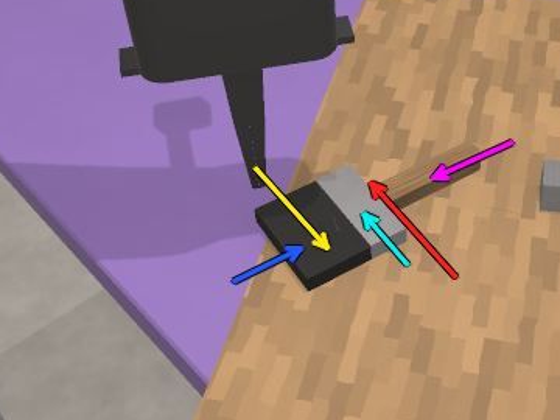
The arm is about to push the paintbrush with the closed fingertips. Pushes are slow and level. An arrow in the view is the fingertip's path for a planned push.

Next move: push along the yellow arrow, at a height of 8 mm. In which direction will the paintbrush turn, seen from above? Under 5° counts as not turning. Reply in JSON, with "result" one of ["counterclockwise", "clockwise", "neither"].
{"result": "counterclockwise"}
